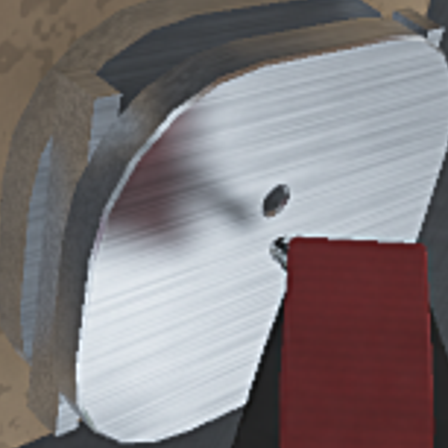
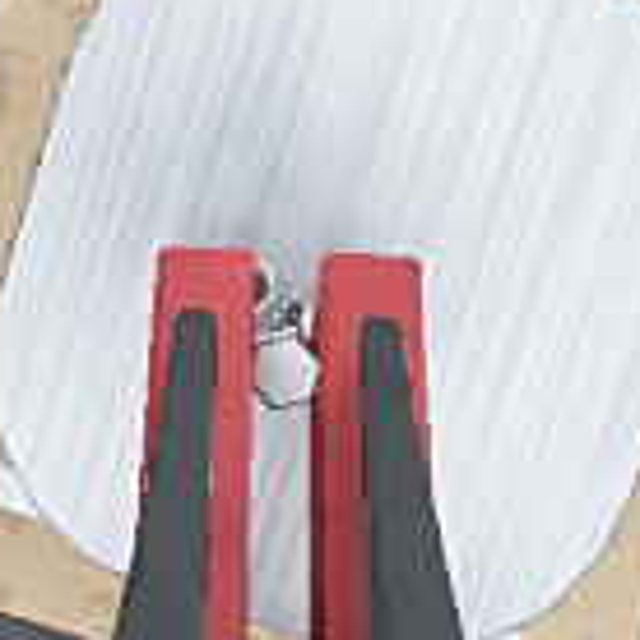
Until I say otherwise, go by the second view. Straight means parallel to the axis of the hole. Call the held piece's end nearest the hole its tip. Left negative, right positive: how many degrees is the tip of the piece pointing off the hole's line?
3°
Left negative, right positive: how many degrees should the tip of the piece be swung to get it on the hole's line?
-3°
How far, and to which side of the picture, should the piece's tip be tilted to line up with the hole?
3° to the left
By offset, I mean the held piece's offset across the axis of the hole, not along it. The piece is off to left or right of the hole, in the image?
Right
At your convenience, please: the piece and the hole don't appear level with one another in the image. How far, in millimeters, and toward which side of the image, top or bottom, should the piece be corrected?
Toward the top, 2.0 mm
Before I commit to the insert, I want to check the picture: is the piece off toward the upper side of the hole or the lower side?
It's off toward the lower side in the picture.
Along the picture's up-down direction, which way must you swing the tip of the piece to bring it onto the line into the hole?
Downward
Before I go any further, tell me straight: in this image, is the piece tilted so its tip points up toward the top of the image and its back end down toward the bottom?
Yes
